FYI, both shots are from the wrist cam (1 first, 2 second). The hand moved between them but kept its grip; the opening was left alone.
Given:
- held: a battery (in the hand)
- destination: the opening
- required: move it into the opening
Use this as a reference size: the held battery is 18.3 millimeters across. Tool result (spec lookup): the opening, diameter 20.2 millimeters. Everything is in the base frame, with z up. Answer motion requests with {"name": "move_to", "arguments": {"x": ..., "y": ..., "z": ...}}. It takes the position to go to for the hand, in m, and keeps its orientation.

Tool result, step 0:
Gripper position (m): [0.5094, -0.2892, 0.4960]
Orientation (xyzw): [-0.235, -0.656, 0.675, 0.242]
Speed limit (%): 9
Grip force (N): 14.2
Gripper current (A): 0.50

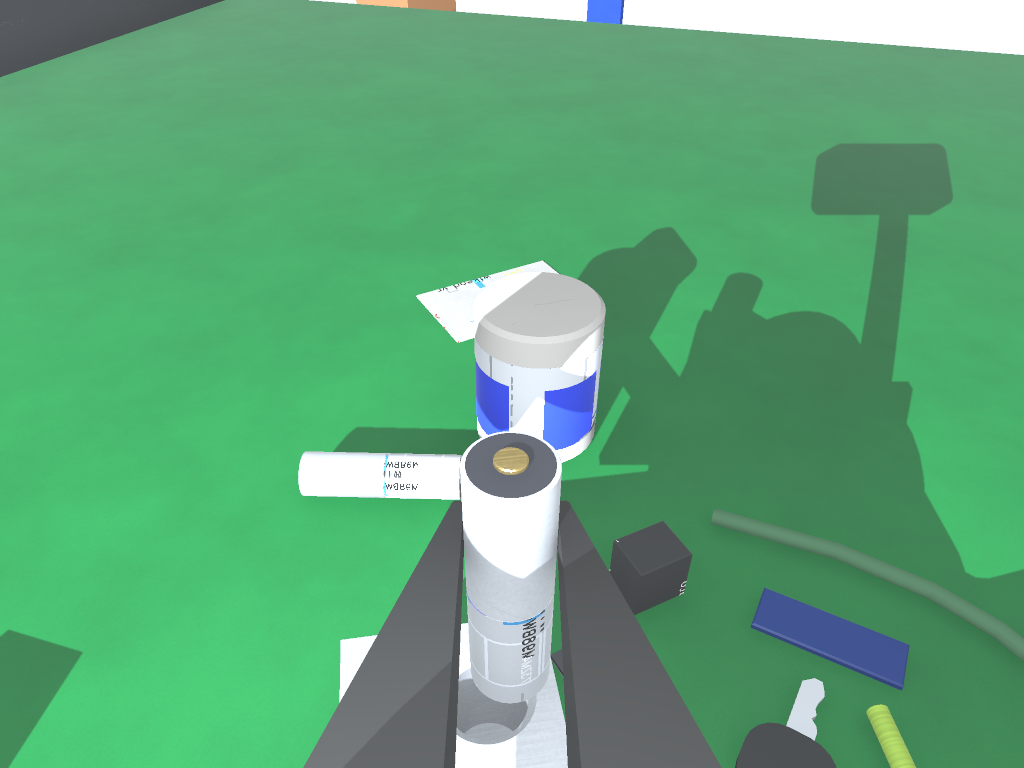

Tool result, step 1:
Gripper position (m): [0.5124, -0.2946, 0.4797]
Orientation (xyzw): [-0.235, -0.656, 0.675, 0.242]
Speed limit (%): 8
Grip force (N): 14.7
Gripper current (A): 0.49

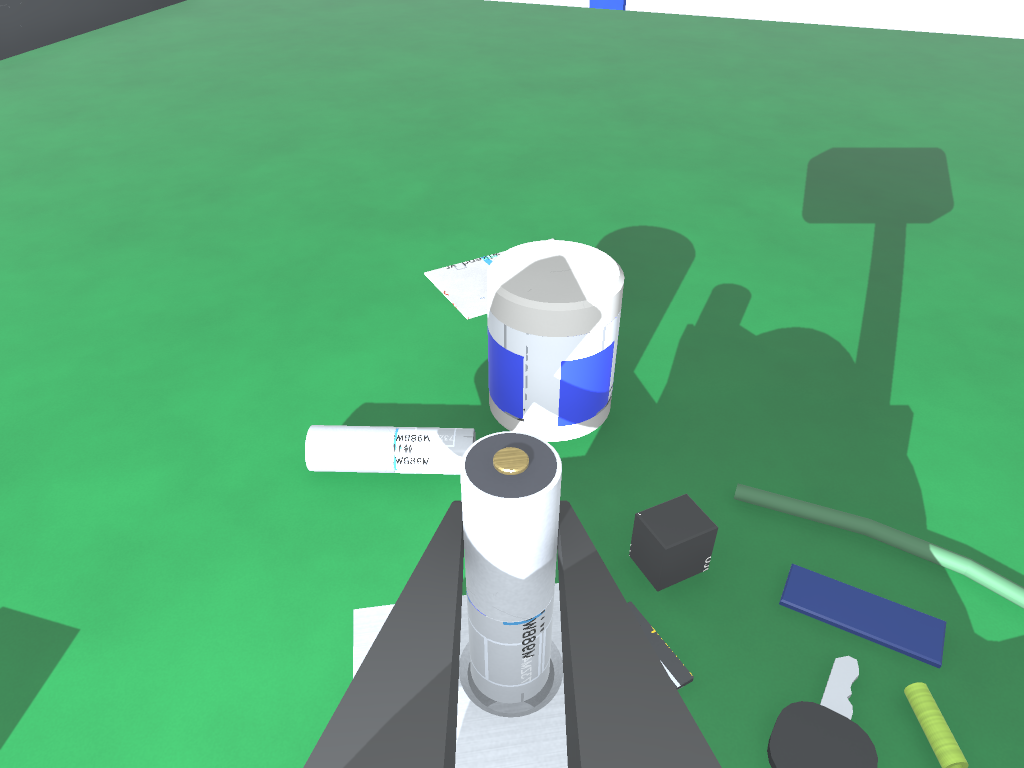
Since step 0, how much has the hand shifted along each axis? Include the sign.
[0.0030, -0.0054, -0.0163]

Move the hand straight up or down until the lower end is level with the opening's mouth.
{"name": "move_to", "arguments": {"x": 0.5124, "y": -0.2946, "z": 0.4795}}

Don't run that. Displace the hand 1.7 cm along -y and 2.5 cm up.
{"name": "move_to", "arguments": {"x": 0.5124, "y": -0.3116, "z": 0.5047}}
